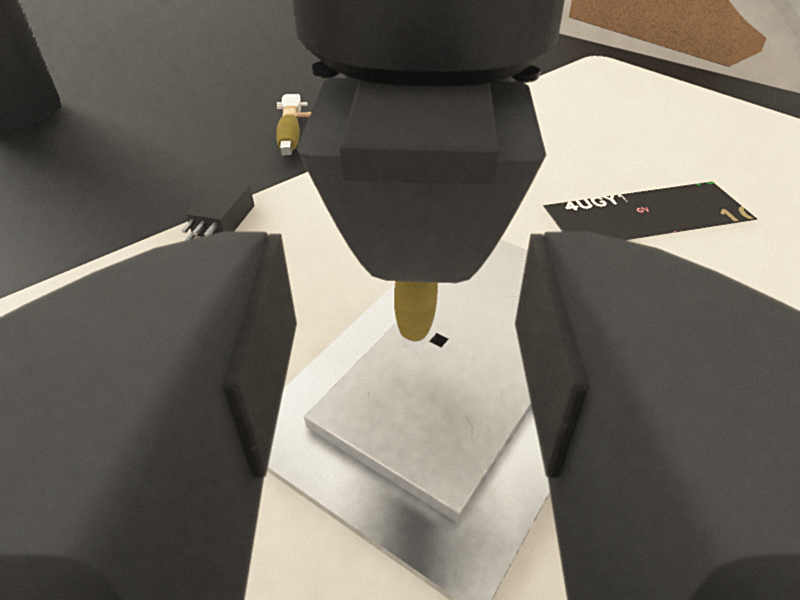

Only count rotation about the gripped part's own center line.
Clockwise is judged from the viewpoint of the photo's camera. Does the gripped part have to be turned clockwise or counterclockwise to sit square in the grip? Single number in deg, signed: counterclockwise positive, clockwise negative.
30.1

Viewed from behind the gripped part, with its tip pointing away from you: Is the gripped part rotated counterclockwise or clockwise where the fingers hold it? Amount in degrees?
Clockwise, 30.1°

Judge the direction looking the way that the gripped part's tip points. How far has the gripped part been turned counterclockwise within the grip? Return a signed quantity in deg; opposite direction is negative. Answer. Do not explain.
-30.1
